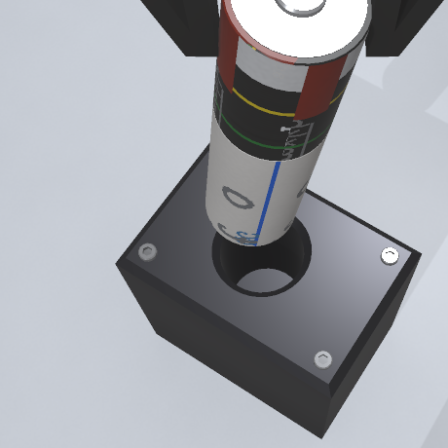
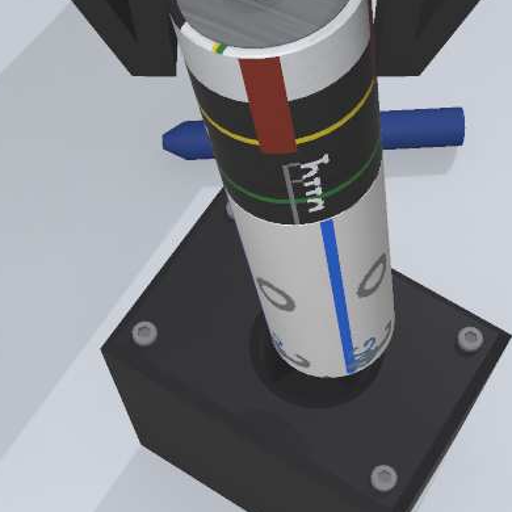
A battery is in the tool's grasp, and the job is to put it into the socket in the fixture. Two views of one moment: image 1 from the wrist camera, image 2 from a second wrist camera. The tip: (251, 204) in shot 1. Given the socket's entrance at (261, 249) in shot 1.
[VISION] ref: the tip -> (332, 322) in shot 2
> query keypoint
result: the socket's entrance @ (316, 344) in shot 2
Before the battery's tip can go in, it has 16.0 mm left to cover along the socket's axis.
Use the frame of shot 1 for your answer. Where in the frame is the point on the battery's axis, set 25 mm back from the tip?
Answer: (264, 148)

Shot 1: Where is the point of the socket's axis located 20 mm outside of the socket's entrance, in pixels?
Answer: (257, 209)

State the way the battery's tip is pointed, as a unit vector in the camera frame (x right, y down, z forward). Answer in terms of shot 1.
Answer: [-0.14, 0.28, 0.95]

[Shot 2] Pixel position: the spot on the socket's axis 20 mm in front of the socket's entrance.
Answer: (322, 290)

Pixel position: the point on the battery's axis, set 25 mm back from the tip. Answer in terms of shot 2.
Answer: (313, 227)

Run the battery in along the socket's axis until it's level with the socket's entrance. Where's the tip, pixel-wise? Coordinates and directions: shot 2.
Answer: (326, 362)

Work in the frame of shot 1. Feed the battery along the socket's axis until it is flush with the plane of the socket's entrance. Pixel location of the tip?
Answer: (254, 236)

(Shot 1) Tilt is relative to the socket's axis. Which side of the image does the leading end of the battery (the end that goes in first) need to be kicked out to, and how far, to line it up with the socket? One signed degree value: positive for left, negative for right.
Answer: -8°

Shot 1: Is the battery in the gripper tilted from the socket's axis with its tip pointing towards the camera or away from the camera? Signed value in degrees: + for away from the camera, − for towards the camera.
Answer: 5

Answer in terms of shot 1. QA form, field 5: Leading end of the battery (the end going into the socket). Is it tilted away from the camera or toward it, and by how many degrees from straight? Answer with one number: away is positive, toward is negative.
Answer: 5°

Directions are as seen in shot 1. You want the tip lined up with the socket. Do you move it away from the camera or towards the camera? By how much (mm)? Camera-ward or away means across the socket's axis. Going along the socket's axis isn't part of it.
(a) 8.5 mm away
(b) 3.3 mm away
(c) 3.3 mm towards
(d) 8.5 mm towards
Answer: c

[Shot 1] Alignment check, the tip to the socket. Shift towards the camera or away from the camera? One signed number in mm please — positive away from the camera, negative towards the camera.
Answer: -3.3

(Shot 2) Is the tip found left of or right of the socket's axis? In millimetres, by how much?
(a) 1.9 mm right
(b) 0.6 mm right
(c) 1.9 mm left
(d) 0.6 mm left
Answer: a

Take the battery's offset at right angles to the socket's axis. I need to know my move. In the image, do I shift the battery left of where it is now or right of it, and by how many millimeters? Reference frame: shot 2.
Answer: Left of it, 1.9 mm
